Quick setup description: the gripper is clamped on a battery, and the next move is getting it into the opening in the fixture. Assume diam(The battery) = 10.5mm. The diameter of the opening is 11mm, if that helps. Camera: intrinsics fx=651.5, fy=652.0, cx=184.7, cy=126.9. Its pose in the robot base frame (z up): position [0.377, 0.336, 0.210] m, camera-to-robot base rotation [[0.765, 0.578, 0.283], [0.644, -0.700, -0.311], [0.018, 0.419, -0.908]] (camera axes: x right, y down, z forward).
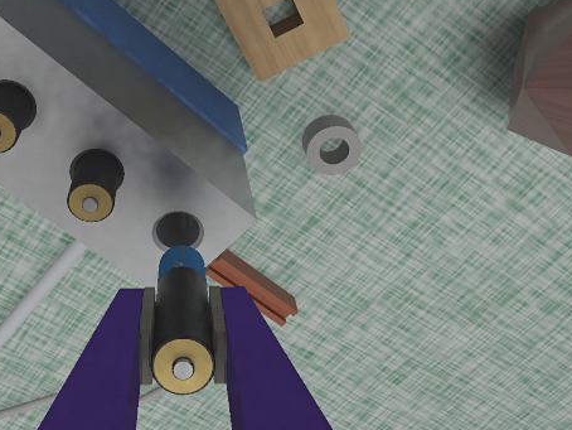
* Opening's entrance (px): (178, 233)
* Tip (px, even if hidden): (181, 266)
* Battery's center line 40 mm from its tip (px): (182, 354)
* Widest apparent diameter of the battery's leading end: 44 px
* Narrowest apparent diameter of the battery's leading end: 42 px
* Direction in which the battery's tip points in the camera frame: [-0.01, -0.15, 0.99]
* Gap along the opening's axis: 15.6 mm
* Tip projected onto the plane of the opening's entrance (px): (181, 228)
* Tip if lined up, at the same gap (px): (178, 272)
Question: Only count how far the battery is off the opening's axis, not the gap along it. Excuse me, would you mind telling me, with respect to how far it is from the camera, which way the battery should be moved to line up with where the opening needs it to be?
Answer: Farther from the camera
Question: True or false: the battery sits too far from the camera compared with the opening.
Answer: False
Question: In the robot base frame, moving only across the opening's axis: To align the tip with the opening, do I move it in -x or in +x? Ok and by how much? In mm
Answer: +x, 0.4 mm
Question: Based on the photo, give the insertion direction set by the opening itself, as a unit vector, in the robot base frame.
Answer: [0.00, 0.00, -1.00]
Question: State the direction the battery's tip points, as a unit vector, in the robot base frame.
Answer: [0.18, -0.21, -0.96]
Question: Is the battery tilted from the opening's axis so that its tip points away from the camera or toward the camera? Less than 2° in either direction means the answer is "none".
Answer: Away
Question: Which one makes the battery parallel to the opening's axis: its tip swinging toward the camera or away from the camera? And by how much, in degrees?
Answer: Toward, 16°
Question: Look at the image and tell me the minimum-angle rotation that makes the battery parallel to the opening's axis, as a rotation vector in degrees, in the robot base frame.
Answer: [12, 11, 0]
